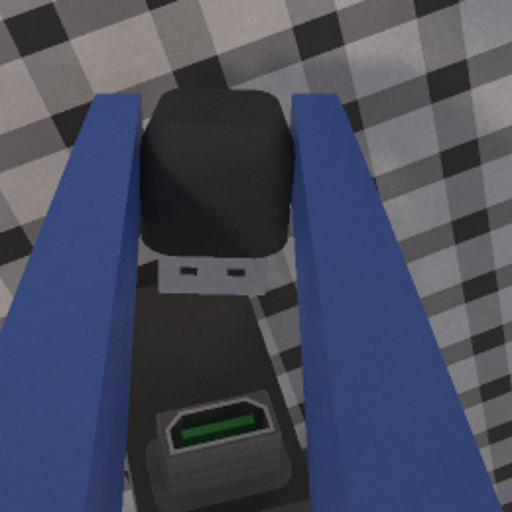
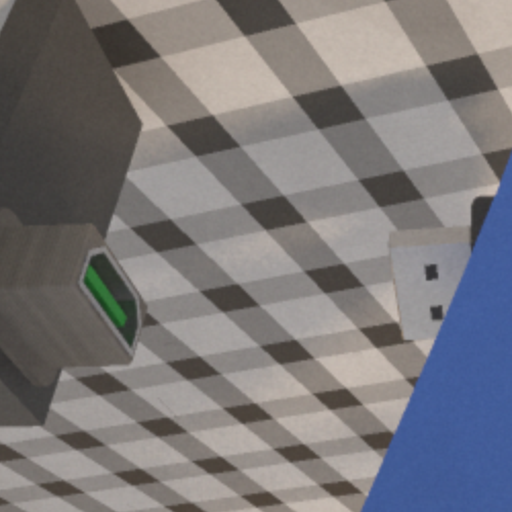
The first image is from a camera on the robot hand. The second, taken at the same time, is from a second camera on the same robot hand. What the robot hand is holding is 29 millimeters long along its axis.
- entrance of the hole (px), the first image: (218, 423)
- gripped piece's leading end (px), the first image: (211, 283)
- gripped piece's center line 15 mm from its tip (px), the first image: (215, 196)
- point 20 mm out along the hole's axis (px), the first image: (218, 340)
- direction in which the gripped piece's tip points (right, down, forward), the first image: [-0.04, 0.87, 0.50]
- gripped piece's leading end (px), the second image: (396, 281)
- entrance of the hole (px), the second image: (114, 296)
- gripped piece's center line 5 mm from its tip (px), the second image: (441, 278)
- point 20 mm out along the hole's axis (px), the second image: (288, 290)
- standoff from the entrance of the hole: 3.2 cm
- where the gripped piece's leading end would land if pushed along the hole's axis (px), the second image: (110, 290)
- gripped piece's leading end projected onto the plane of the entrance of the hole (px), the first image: (211, 424)
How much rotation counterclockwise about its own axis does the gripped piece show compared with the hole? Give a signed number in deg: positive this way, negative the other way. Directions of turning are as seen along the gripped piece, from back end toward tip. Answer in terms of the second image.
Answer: -14
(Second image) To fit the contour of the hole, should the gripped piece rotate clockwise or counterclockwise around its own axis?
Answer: counterclockwise
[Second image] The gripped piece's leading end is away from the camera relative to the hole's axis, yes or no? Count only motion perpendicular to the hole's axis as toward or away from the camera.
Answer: no
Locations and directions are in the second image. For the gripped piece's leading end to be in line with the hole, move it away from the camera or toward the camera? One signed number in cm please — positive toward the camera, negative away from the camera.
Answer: -0.1
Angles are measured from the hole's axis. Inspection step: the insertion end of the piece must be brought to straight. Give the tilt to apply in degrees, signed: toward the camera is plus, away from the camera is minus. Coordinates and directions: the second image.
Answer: -5°
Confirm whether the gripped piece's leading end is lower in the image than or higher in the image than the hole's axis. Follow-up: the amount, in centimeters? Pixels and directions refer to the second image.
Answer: 0.1 cm higher
